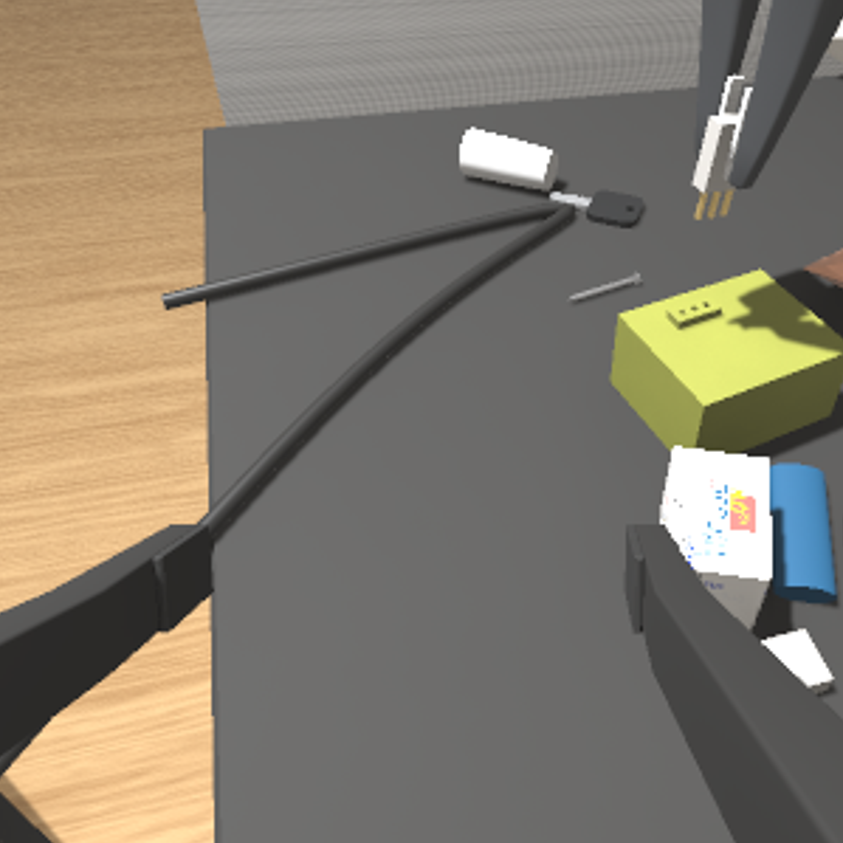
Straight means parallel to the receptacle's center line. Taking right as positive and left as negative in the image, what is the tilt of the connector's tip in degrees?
-4°
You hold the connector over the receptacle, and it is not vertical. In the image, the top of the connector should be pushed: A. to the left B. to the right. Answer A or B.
A
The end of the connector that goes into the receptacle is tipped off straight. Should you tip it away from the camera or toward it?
away
